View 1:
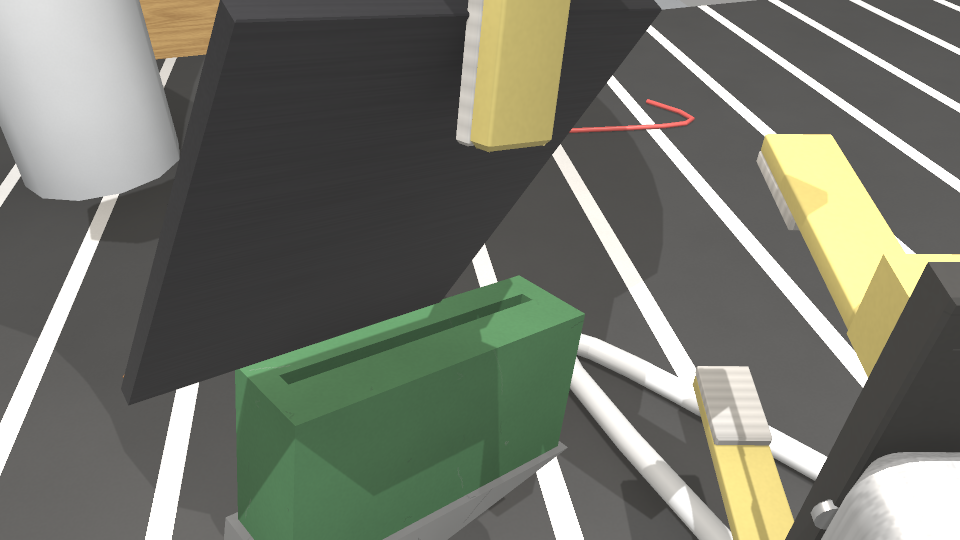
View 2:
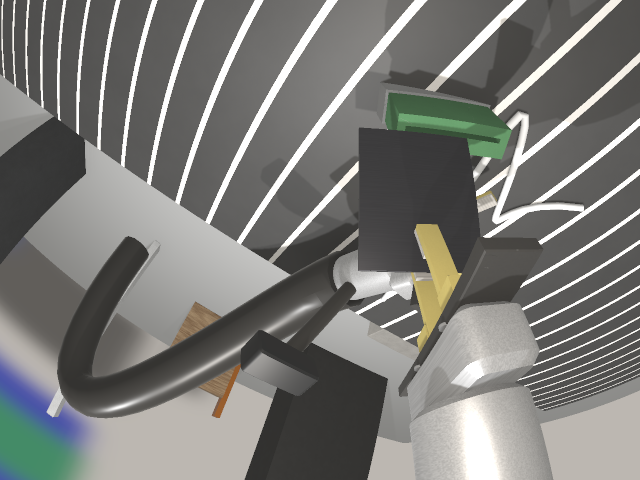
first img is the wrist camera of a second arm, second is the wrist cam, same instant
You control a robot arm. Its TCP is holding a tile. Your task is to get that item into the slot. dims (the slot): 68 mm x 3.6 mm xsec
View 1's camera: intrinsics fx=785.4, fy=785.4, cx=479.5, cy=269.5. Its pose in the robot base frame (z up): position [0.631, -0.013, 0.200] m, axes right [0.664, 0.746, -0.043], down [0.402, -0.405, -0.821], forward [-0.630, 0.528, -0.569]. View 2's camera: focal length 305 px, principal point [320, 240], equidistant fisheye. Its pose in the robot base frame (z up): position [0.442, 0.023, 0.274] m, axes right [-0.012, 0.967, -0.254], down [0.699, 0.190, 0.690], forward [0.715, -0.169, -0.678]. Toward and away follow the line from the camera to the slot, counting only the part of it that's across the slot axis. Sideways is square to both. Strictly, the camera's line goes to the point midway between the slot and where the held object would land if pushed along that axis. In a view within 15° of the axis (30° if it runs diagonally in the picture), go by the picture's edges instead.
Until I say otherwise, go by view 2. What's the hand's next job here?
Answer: Tilt the tile's tail end 20.0 degrees right and 23.8 degrees to the near side, pivoting on its leading end. Shift the tile 21.9 mm right and 20.1 mm to the far side. Then guide it straight in.
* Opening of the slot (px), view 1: [420, 333]
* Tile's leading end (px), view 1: [302, 340]
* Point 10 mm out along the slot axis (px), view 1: [424, 293]
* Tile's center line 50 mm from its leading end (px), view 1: [394, 174]
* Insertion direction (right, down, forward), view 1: [-0.12, 0.89, 0.44]
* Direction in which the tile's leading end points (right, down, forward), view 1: [-0.44, 0.56, 0.70]
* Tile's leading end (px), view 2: [414, 133]
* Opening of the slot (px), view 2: [455, 134]
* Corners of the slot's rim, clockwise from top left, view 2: [405, 125], [500, 139], [499, 143], [404, 130]
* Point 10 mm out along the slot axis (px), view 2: [460, 141]
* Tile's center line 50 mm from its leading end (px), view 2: [421, 212]
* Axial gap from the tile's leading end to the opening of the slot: 7.4 mm
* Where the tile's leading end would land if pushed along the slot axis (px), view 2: [412, 128]
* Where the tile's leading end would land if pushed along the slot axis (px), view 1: [301, 371]

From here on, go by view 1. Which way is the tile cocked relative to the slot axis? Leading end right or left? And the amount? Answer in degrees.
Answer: Left, 17.3 degrees
